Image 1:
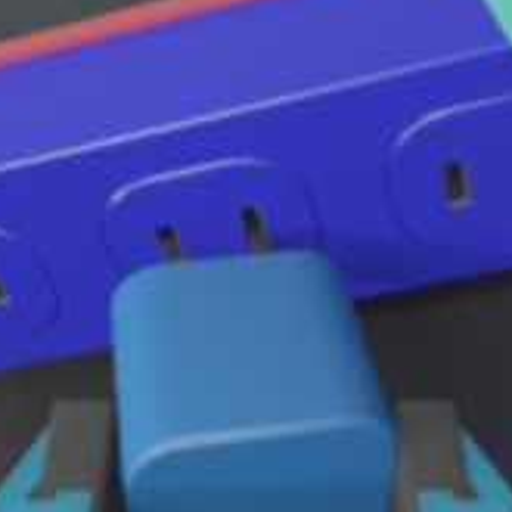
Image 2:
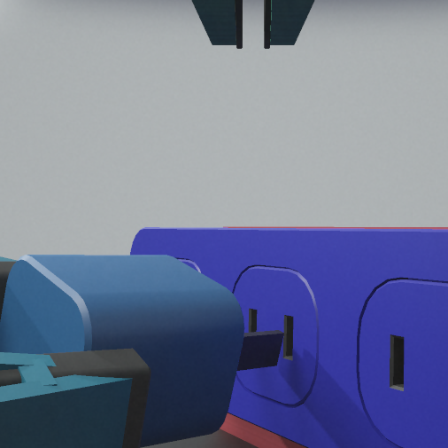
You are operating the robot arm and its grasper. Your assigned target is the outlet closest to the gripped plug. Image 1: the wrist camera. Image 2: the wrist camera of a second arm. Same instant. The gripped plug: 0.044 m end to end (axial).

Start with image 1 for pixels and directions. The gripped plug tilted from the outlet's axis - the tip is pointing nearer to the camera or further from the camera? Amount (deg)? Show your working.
If it were straight, the gripped plug would be seen about 42° from end-on
It's seen about 40° from end-on
Its rear end leans 42 - 40 = 2° nearer to the camera, so its tip points further from the camera
So: further, 2°
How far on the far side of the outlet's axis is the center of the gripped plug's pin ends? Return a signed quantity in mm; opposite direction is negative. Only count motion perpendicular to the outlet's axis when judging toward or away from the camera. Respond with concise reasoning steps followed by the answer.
Image 1: tip at (213, 250), outlet at (212, 237)
Image 2: tip at (257, 334), outlet at (269, 333)
Let g be the gap along the axis, d the offset away from image 1's camera, and s the offset to the right in image 1
s ≈ 0.3 mm
In image 1 it looks 1.8 mm out along the axis: 0.66 g + 0.75 d = 1.8
In image 2 it looks 0.1 mm across the axis (down is positive): 0.88 d + 0.47 s = 0.1
Solving: g = 2.8 mm, d = 0.0 mm
So: 0.0
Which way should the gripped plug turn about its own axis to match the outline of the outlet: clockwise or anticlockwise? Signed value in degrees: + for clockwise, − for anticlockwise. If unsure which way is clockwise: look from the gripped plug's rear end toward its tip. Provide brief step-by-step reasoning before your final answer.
Across its tip, its midline runs from (164, 255) to (262, 244)
Matched to the outlet, that would run from (166, 265) to (260, 234)
So it's rolled about 16° clockwise
So: -16
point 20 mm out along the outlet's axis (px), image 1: (207, 338)
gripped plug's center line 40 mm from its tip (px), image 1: (258, 475)
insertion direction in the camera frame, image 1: [0.00, -0.68, 0.73]
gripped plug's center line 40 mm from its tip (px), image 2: (60, 351)
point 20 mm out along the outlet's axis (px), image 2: (174, 337)
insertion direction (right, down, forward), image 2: [0.86, 0.06, 0.51]
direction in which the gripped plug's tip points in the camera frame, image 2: [0.76, 0.07, 0.65]
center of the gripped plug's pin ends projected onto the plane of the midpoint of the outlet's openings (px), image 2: (270, 333)
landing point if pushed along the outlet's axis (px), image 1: (214, 236)
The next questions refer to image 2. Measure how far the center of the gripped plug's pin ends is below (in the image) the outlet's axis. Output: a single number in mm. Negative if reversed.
0.1
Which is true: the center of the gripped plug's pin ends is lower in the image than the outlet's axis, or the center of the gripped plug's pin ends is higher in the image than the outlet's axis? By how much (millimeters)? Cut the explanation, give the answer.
lower, 0.1 mm
